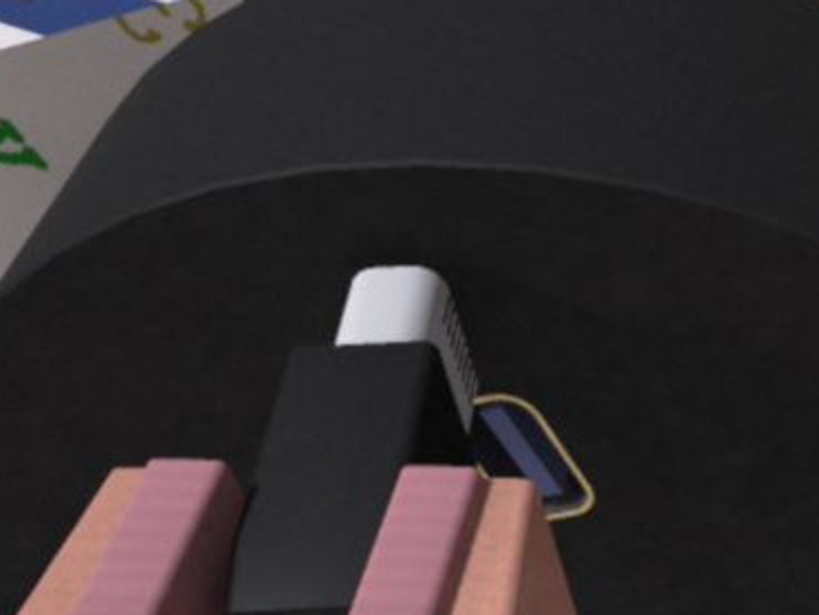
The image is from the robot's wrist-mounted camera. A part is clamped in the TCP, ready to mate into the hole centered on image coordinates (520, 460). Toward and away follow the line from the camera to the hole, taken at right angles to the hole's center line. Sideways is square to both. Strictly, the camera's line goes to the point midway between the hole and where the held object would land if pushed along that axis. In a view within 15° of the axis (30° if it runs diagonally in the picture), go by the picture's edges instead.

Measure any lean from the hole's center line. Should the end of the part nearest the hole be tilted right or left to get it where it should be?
right
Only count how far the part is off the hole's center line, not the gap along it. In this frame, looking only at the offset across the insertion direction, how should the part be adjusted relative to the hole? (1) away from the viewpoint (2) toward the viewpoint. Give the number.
1
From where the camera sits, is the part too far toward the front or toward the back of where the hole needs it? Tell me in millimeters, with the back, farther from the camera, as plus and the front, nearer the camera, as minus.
-14.3 mm
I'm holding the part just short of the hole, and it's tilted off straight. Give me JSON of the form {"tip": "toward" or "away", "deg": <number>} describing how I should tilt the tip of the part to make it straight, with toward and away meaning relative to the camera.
{"tip": "toward", "deg": 4}
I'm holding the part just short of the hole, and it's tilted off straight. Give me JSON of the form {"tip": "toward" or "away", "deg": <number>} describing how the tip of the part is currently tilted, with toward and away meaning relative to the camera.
{"tip": "away", "deg": 4}
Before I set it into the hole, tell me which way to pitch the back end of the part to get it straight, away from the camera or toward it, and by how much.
Away from the camera by 4°
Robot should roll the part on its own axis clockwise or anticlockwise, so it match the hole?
anticlockwise
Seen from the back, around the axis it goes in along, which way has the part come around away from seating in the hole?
Clockwise
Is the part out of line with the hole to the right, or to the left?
left
